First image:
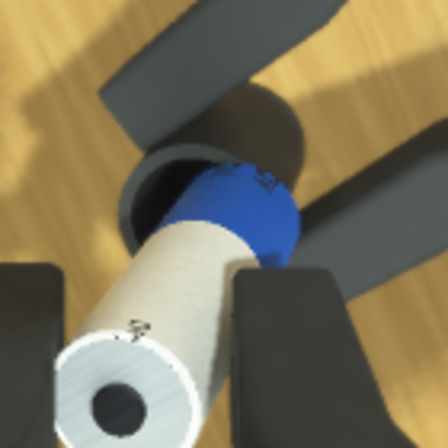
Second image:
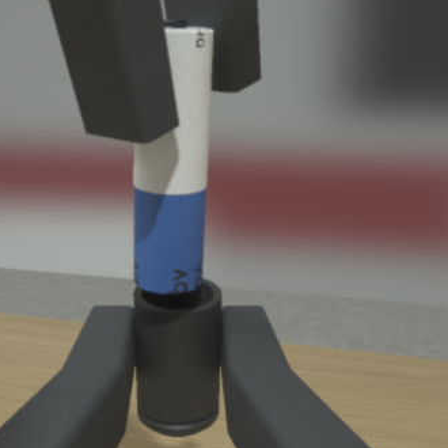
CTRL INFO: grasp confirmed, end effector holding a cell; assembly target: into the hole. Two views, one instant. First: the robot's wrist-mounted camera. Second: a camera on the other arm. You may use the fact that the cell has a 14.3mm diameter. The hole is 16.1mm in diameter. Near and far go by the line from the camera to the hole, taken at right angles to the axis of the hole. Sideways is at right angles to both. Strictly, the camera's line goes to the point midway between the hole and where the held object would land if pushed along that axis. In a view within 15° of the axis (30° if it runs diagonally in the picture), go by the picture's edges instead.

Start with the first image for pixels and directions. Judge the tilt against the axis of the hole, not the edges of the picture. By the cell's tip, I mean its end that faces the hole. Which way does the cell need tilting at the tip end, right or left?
Left

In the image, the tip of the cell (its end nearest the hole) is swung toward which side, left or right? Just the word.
right

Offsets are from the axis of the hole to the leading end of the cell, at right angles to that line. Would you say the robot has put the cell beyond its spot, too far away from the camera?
No

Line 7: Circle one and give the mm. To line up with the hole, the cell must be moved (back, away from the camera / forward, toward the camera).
Back, away from the camera, 5.3 mm

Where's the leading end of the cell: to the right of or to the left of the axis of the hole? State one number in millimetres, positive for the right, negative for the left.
+4.7
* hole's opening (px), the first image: (195, 220)
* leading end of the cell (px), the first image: (240, 219)
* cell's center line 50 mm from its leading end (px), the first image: (120, 406)
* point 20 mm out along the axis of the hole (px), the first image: (161, 281)
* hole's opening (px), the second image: (177, 292)
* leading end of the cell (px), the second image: (167, 281)
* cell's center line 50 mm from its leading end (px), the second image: (174, 27)
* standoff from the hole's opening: 6.0 mm
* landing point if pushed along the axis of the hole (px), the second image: (168, 307)
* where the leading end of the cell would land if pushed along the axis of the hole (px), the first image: (248, 202)

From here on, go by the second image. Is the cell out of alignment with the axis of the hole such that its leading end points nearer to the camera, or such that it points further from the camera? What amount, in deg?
nearer, 2°

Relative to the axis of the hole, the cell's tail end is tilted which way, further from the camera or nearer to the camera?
further
